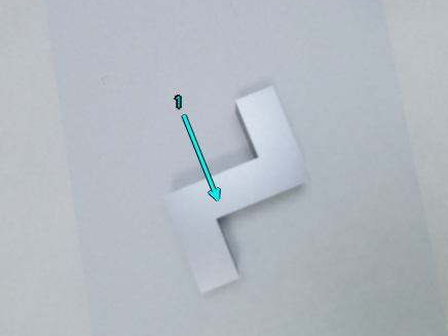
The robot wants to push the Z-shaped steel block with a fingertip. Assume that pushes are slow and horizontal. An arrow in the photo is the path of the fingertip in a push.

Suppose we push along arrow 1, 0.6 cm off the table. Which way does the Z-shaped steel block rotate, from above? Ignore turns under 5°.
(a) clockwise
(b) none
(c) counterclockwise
c

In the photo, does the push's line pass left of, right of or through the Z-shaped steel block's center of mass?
Left of it

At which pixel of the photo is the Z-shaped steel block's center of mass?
(237, 188)

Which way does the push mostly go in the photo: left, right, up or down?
down

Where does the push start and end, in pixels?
From (184, 116) to (217, 198)
